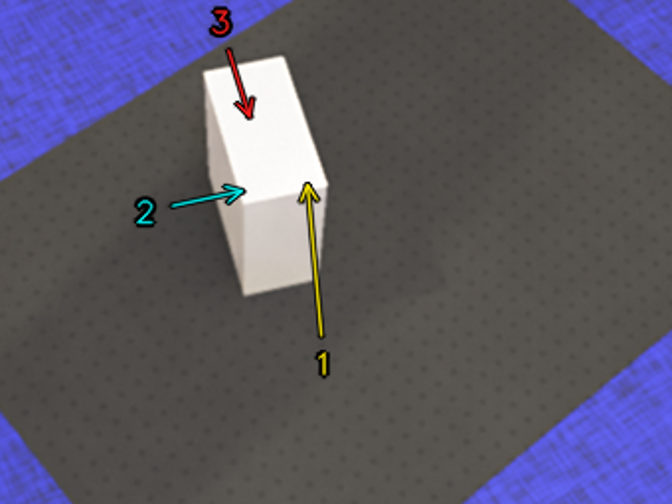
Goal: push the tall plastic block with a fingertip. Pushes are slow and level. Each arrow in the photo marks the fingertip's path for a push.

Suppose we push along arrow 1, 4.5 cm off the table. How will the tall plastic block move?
It slides, and turns counterclockwise by about 30° (seen from above).
